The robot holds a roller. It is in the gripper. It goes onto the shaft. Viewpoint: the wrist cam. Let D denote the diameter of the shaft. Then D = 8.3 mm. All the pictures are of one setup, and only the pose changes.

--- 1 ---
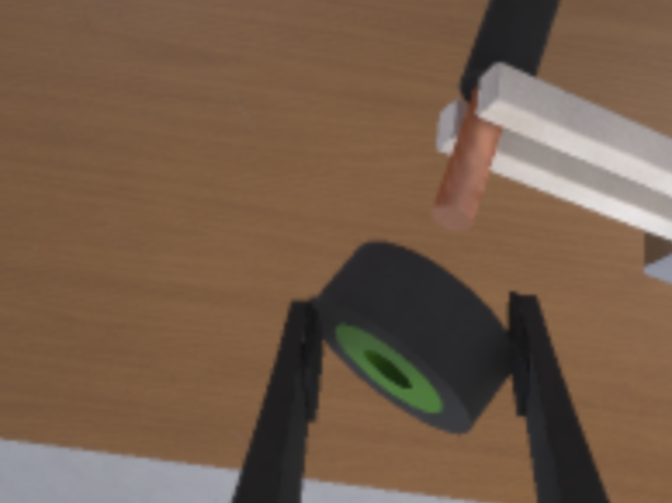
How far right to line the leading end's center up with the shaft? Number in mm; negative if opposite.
-2.7
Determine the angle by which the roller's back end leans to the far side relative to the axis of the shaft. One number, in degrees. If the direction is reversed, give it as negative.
4
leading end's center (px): (437, 307)
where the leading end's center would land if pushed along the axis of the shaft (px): (463, 227)

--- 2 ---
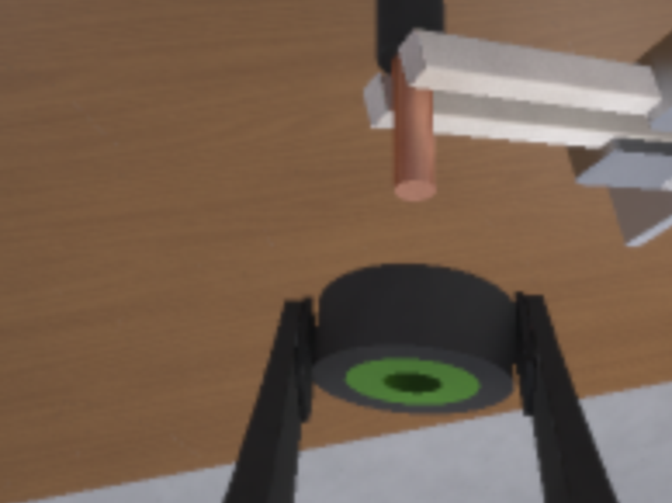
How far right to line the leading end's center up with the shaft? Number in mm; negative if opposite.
0.0
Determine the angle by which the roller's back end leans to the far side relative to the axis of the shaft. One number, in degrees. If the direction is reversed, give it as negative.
-2
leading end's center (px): (417, 305)
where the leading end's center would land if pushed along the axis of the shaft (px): (414, 187)

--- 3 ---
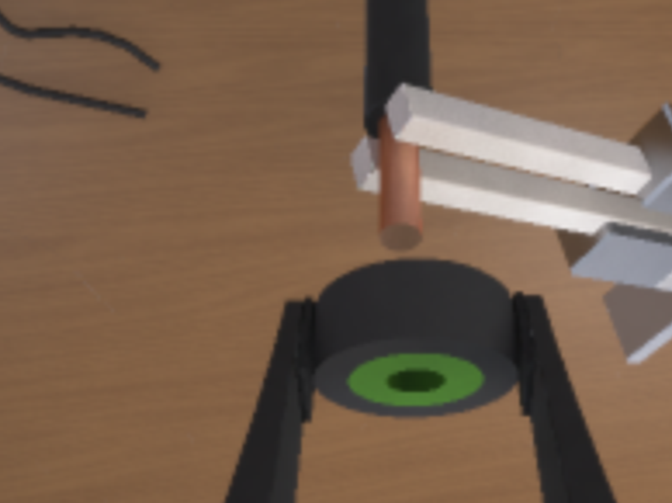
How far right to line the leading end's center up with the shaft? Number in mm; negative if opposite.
-2.2
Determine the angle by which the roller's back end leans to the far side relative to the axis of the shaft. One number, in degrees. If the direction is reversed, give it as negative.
8
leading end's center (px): (414, 305)
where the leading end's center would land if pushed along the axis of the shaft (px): (412, 250)

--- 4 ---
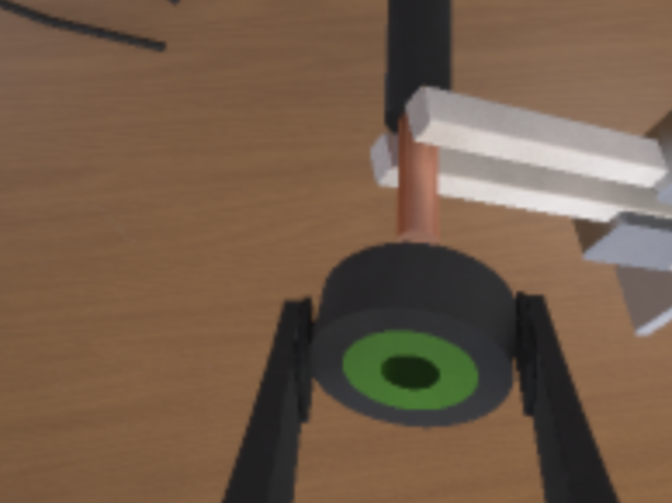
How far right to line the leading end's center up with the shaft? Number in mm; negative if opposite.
-0.6
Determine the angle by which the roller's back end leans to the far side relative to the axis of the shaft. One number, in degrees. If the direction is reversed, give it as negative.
-9
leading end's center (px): (419, 305)
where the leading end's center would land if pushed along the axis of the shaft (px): (420, 238)

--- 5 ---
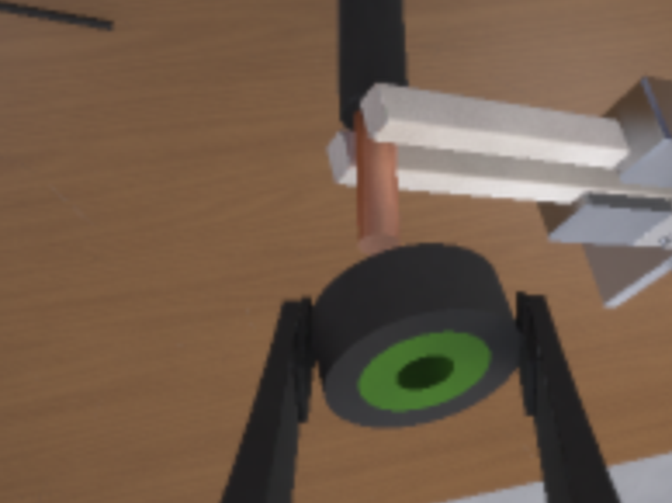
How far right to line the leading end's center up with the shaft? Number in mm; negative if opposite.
-4.2
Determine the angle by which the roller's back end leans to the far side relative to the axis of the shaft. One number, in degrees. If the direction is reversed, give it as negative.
-9
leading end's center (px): (404, 305)
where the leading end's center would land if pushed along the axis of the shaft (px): (401, 243)

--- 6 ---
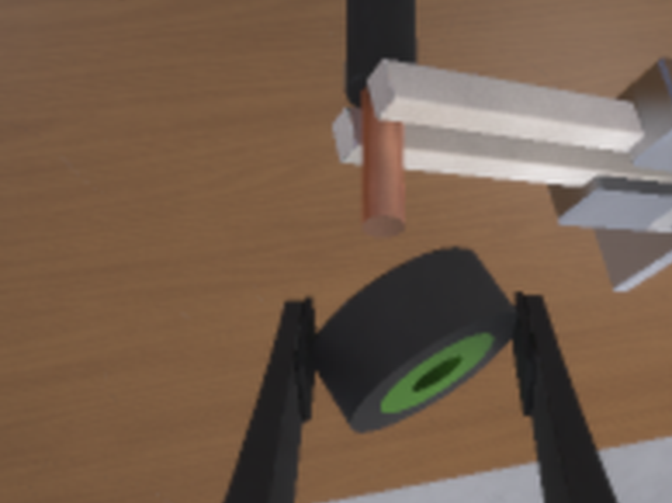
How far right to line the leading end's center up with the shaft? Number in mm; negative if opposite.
-1.6
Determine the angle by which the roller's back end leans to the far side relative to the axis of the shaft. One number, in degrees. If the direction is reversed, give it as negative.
3
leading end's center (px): (393, 307)
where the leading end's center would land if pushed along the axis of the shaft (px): (392, 239)

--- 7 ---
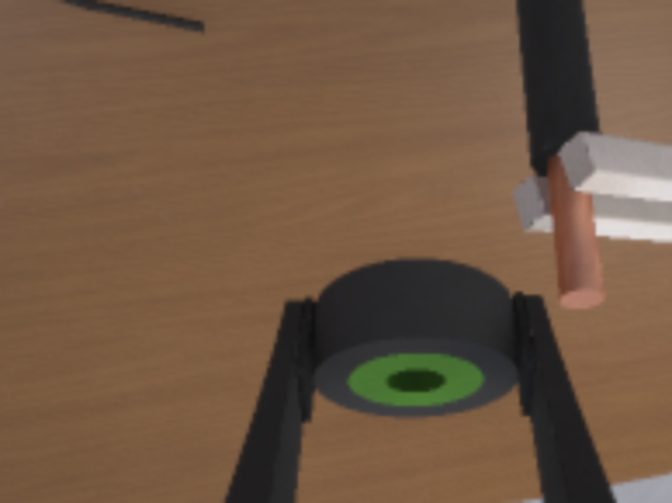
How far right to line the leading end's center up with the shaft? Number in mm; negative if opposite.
31.3
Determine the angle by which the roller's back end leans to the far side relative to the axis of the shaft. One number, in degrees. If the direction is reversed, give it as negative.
-1
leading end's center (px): (414, 305)
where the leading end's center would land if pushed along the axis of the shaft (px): (414, 300)
